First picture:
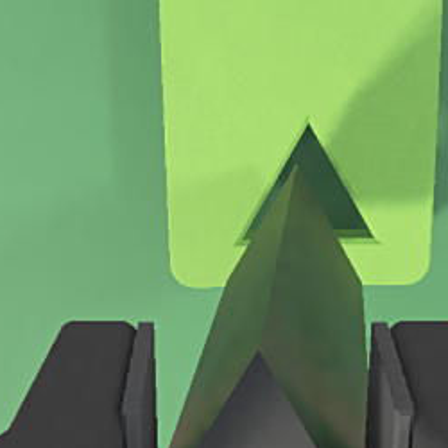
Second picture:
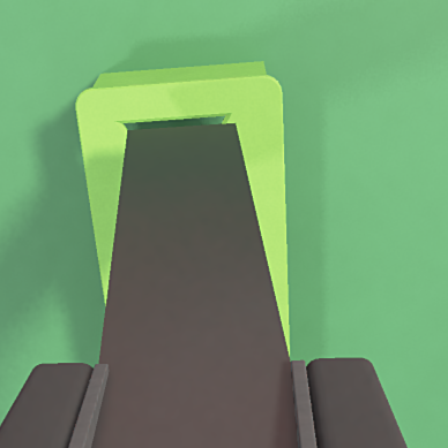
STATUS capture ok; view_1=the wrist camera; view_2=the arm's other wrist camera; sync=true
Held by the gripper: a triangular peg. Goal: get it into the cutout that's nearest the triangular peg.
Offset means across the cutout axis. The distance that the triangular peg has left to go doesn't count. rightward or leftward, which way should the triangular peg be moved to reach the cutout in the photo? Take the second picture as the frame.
leftward
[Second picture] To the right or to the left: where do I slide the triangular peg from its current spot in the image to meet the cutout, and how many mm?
To the left, 2.2 mm
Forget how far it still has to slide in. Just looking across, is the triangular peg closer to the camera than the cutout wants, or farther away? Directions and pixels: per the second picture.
closer
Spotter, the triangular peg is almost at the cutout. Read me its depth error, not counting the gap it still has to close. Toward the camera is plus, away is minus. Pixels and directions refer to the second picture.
+4.3 mm
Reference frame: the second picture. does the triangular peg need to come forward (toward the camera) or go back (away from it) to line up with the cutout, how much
back, 4.3 mm
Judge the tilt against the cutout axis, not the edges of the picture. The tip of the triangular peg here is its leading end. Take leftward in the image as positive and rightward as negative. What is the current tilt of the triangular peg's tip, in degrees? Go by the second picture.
4°
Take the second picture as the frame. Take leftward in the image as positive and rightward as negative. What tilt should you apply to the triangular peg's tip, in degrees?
-4°
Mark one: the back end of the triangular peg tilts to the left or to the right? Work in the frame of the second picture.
right
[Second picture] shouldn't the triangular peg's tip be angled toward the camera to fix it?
no
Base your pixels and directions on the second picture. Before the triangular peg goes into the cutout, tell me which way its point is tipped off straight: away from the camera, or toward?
Toward
